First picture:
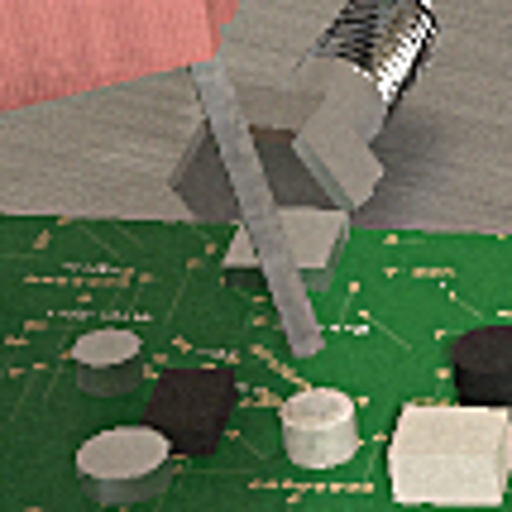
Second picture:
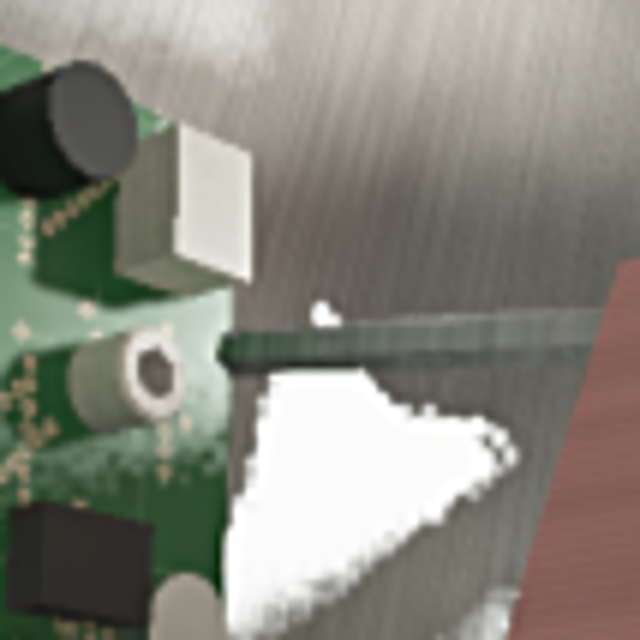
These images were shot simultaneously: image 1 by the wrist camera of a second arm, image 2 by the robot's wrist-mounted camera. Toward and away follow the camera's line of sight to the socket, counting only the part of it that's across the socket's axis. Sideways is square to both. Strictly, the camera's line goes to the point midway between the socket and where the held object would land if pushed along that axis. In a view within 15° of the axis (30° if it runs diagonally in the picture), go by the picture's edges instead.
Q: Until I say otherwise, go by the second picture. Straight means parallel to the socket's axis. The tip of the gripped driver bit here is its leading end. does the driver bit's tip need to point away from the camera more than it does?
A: no
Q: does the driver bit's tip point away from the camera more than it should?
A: yes
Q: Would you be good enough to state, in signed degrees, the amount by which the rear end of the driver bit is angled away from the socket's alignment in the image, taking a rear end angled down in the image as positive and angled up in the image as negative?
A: +8.4°
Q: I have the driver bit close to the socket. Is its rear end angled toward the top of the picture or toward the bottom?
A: Bottom
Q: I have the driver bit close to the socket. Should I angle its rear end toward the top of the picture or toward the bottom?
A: Top
